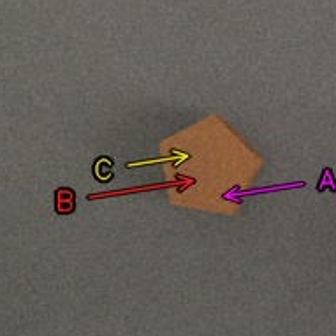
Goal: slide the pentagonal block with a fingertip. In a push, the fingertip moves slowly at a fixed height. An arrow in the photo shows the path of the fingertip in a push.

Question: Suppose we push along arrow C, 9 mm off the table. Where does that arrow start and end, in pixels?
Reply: From (127, 165) to (187, 155)

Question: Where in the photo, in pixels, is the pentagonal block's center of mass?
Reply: (210, 167)

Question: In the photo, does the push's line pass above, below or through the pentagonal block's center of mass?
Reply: Above it

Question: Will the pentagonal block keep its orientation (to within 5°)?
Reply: No
